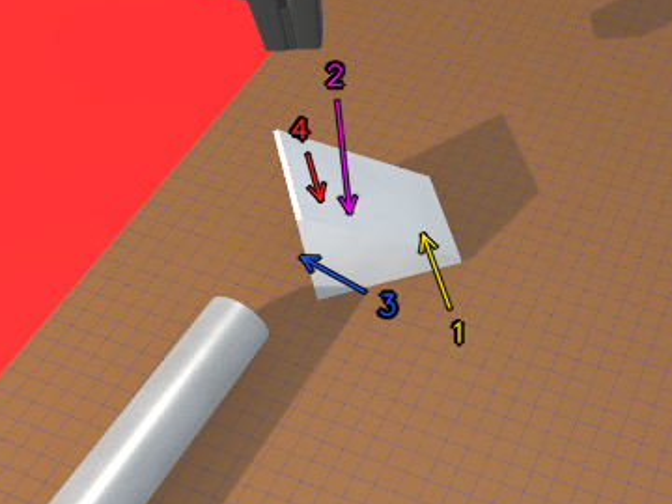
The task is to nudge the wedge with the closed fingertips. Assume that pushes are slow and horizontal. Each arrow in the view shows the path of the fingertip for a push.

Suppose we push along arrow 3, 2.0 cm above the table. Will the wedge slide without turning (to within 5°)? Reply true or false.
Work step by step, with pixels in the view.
The push goes from (364, 291) to (301, 257).
In the view, it goes mostly left.
The center of mass is at (350, 216). Projected to the push's height, it's at (349, 211).
The push's line passes below the center of mass.
Pushing left, below the center of mass, turns it clockwise.
Answer: false
